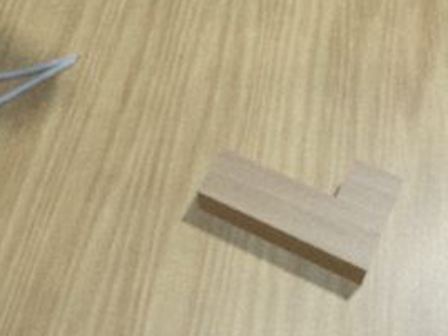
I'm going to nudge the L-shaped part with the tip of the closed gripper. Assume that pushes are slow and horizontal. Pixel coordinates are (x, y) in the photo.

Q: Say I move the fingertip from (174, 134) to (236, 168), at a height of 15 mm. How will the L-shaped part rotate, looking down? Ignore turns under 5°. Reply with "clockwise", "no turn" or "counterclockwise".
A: no turn
